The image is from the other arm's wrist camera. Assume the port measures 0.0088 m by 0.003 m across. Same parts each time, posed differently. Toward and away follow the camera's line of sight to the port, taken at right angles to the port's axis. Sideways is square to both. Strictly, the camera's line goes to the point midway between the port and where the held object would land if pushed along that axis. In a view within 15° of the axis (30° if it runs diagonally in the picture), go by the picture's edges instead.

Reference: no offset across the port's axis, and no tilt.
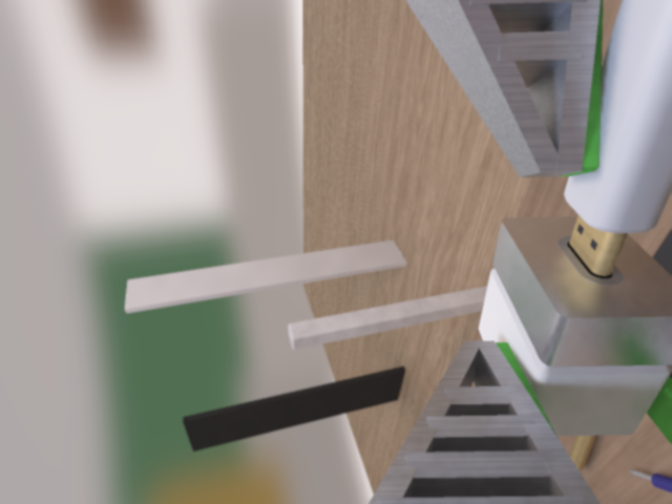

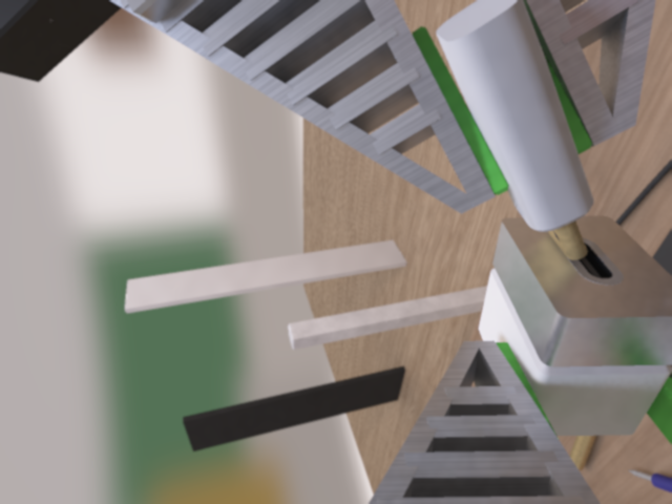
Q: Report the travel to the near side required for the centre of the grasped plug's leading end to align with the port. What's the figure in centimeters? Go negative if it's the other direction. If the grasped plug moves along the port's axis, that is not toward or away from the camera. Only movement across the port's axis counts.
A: 0.16

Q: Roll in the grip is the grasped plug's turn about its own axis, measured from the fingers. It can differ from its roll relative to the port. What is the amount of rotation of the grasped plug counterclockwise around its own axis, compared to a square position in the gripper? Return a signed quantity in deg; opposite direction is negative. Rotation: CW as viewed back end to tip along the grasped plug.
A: 0.0

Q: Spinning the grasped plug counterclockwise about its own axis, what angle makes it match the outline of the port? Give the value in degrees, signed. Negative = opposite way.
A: 0.0

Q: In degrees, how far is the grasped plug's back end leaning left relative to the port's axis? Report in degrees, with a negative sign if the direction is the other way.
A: 25.9

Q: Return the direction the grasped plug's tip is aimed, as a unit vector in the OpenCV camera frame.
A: [0.54, 0.70, 0.47]

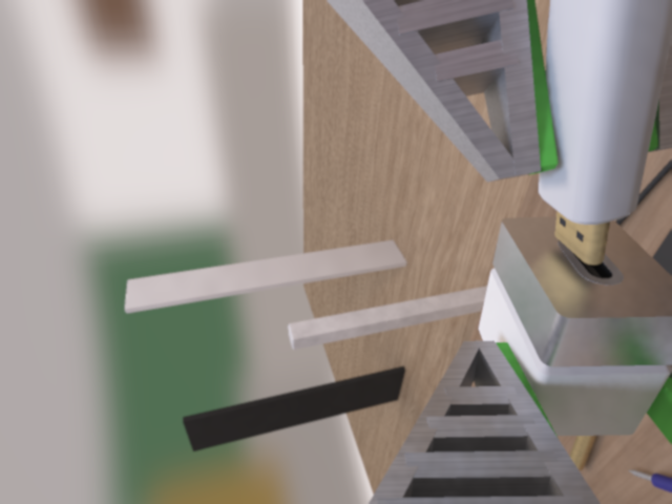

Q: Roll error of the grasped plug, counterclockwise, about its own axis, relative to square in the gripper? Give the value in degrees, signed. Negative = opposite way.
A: 9.0

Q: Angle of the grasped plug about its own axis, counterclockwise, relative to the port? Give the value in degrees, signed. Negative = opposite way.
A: 9.0

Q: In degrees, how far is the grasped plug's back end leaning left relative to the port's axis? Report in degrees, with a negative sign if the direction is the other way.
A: 8.4

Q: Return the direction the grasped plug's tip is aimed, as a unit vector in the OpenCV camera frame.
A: [0.21, 0.80, 0.56]
